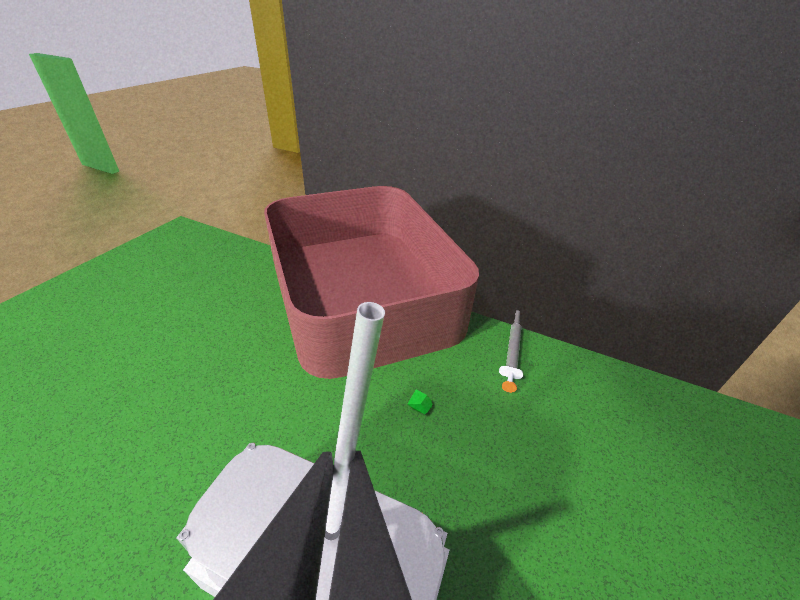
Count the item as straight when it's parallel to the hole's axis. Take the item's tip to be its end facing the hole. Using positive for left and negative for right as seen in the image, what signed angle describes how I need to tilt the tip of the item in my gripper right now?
-8°

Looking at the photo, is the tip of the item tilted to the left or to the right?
To the left.

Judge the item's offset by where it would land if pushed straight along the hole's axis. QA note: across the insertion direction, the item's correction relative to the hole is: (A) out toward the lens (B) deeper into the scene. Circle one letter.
B

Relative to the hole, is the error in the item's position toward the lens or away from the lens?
Toward the lens

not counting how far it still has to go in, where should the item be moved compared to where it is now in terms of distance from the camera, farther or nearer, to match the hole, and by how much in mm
farther, 1 mm
